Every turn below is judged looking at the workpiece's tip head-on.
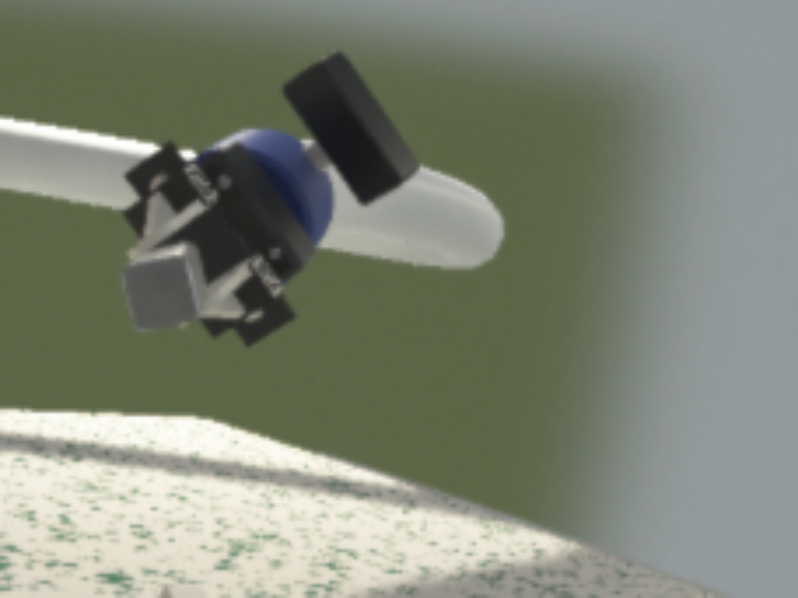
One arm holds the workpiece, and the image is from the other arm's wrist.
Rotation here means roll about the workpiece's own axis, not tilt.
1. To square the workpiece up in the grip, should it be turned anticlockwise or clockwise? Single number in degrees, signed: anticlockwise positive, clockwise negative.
23
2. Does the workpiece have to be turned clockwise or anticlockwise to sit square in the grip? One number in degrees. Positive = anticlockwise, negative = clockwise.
23
